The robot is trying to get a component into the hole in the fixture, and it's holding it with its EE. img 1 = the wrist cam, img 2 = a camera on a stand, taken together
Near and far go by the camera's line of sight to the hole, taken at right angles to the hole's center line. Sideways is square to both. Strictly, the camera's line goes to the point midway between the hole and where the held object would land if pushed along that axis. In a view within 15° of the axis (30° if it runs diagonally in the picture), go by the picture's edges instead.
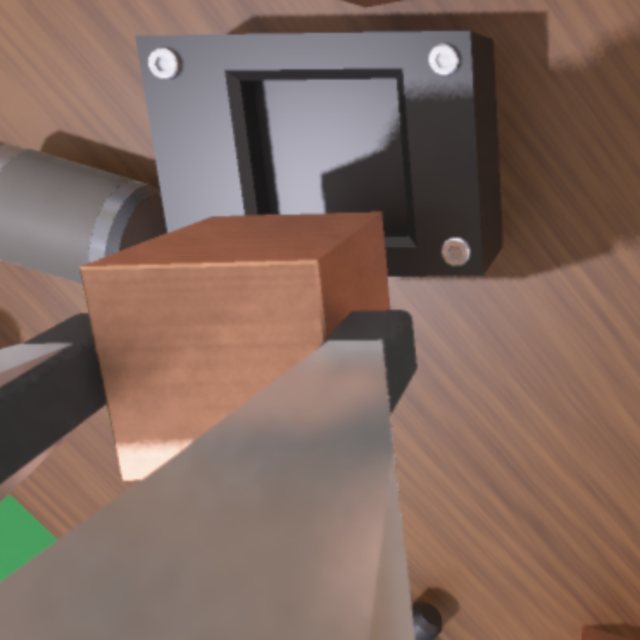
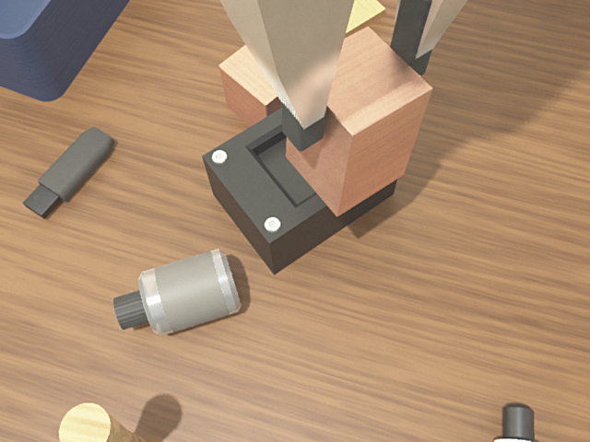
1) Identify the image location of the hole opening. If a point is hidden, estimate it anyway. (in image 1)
(323, 161)
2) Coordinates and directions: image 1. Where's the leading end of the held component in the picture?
(307, 295)
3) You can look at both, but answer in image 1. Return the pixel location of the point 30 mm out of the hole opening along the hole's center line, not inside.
(268, 176)
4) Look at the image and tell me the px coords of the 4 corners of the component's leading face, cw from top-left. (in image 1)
(215, 218), (380, 213), (394, 367), (238, 373)
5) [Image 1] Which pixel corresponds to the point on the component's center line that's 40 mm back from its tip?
(238, 355)
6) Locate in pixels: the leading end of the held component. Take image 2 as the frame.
(344, 166)
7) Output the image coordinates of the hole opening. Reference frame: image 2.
(305, 153)
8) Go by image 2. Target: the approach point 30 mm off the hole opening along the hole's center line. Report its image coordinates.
(304, 111)
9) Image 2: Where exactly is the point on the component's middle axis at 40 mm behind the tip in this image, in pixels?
(357, 97)
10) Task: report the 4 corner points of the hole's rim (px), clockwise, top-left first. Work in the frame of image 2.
(251, 147), (313, 108), (360, 160), (296, 202)
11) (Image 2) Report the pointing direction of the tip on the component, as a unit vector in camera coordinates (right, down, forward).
[-0.03, 0.48, 0.88]
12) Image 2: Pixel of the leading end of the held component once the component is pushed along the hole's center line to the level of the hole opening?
(342, 192)
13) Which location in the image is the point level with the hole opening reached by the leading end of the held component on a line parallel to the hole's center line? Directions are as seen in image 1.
(340, 272)
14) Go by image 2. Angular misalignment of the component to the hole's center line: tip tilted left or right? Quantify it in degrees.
Left, 3°
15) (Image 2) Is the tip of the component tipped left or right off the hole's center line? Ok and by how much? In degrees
Left, 3°
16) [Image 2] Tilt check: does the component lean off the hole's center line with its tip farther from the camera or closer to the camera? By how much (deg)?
Closer, 3°
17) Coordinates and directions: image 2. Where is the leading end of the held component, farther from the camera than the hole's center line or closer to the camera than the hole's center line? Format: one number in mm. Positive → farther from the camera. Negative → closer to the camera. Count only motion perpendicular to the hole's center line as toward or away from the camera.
-17.9
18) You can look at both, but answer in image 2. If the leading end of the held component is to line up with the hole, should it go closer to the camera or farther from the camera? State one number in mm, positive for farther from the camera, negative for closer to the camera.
17.9
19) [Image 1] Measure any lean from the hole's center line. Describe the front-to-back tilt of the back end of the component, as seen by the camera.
Leaning toward the camera
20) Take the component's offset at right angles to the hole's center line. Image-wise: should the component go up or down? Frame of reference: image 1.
Up
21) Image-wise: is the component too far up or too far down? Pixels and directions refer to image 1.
Too far down
